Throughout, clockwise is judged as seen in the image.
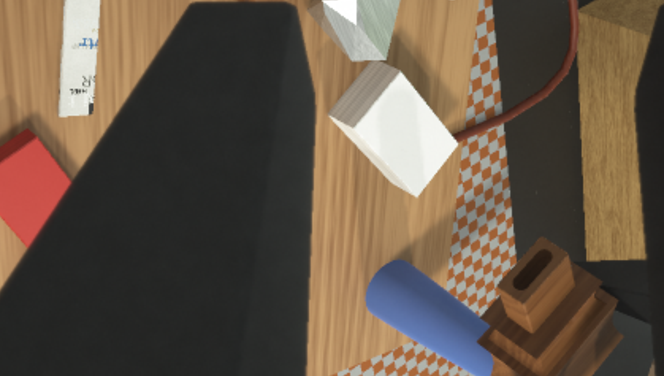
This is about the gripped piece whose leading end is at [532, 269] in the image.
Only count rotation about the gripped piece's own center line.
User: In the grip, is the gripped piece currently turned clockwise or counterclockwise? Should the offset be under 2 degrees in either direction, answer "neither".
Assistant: Clockwise
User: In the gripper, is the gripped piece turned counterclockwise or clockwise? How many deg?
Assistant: Clockwise, 16 degrees
